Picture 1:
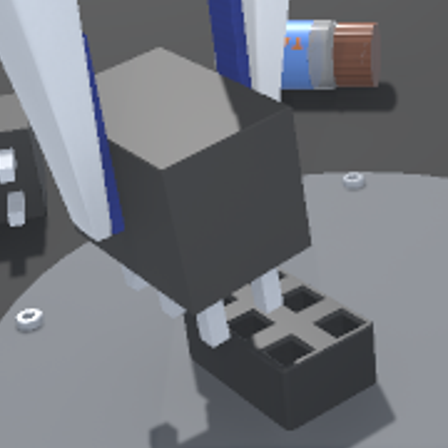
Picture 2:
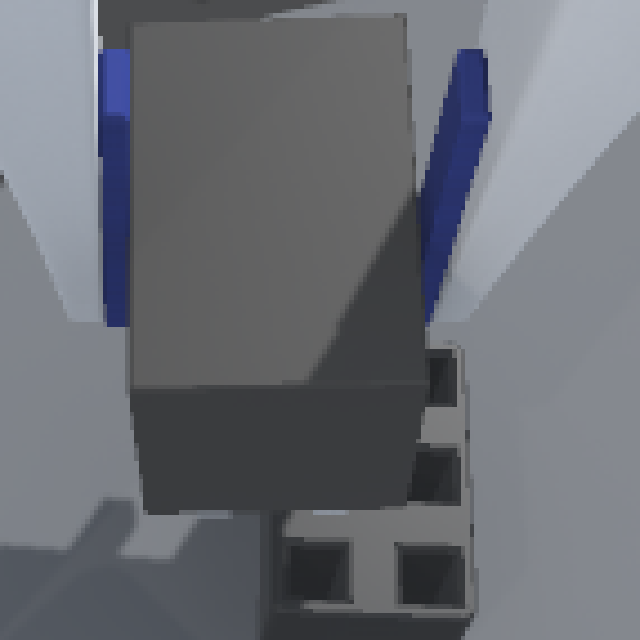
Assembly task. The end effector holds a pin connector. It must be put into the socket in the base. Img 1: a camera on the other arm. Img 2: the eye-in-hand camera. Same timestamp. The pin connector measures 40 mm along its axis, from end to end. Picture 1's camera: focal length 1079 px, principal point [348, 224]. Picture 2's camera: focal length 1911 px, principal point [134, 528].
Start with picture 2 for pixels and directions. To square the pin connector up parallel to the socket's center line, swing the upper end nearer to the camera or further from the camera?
further
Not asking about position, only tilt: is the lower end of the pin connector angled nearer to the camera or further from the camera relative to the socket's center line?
further
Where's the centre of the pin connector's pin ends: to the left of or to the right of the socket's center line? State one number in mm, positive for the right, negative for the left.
-12.7
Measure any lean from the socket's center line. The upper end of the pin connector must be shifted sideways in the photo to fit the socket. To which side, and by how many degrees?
Right, 4°
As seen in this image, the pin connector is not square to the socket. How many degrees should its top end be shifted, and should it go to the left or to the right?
4 degrees, to the right
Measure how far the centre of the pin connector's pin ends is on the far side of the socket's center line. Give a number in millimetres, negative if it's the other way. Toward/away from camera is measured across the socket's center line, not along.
2.0
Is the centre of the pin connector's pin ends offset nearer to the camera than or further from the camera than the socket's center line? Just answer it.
further
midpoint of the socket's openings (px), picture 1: [274, 311]
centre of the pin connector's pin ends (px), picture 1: [202, 293]
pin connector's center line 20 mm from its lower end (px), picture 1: [182, 202]
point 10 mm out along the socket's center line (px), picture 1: [269, 265]
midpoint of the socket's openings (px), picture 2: [371, 471]
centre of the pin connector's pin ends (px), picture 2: [268, 394]
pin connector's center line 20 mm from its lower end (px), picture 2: [270, 303]
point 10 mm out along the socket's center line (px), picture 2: [386, 428]
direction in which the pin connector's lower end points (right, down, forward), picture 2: [0.06, 0.37, 0.93]
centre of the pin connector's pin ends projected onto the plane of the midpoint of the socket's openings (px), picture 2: [262, 425]
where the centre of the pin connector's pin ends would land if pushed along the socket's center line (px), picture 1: [207, 325]
